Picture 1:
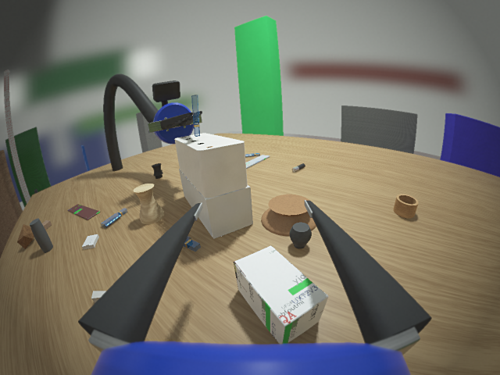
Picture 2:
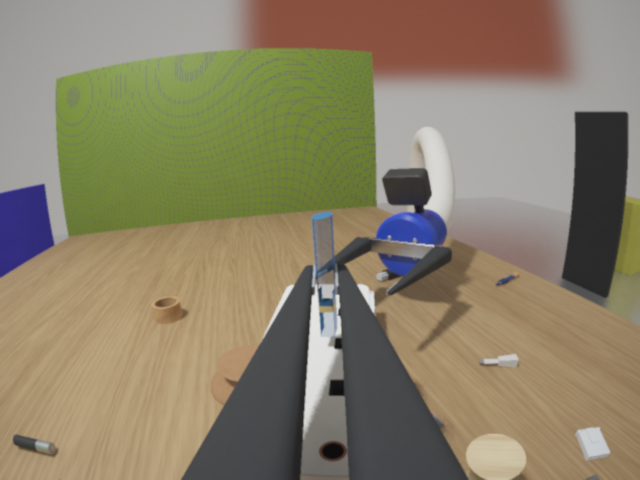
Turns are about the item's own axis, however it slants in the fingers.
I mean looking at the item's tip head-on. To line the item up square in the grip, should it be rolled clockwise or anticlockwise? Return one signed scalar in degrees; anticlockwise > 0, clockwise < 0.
-11.4
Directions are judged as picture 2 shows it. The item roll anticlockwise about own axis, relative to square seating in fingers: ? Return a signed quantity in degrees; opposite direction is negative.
-11.4
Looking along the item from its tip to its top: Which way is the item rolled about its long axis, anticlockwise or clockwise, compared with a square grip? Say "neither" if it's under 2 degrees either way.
Anticlockwise
